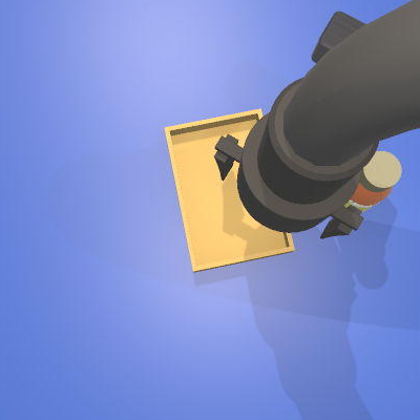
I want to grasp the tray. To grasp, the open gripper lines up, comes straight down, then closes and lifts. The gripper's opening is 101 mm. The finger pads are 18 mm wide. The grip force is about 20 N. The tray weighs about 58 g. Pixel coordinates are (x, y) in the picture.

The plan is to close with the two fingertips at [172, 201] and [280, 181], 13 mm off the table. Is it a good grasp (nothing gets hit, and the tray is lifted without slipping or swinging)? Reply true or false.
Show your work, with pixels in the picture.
Way in: clear.
The fingers overlap it by 6 mm from their tips.
Width at the pads: 91 mm
Once gripped, the pads press on it head-on.
Weight: about 58 g
Center of mass: [227, 190], 2 mm horizontally from the middle of where it's gripped
The pads can hold that.
Answer: true
